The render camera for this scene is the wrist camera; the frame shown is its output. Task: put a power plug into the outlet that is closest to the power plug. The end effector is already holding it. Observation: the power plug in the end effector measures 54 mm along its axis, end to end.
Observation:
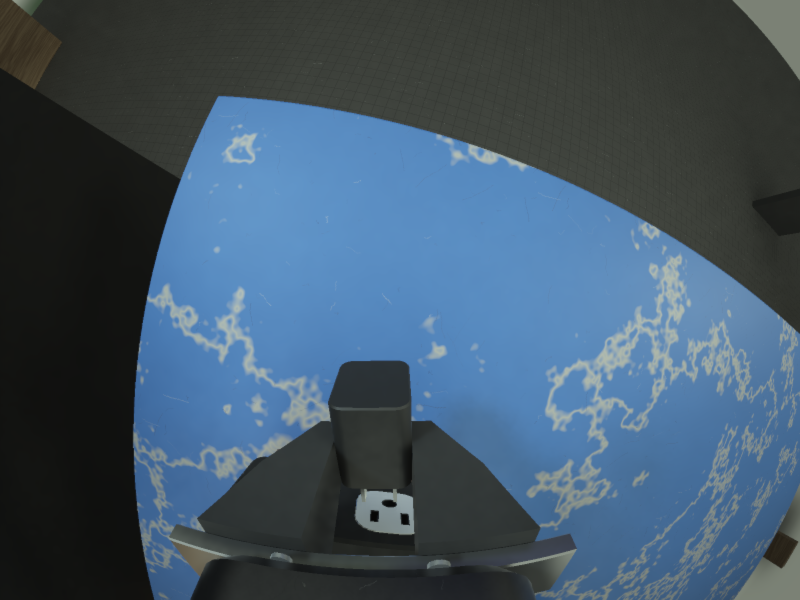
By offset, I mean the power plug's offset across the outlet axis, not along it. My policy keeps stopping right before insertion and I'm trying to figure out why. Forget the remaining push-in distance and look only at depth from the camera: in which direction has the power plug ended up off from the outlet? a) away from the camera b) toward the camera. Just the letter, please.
a
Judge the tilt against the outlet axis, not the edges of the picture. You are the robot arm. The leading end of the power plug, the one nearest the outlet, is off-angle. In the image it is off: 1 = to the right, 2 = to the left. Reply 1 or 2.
1
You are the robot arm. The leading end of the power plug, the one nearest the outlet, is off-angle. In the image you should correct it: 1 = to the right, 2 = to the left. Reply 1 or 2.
2
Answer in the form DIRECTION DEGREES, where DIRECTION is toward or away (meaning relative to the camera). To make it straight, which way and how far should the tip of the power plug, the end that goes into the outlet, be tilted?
toward 17
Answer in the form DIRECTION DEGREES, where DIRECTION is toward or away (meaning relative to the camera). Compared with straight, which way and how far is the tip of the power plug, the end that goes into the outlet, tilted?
away 17
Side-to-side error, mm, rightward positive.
-5.5 mm
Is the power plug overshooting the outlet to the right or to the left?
left
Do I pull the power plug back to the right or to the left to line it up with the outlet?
right
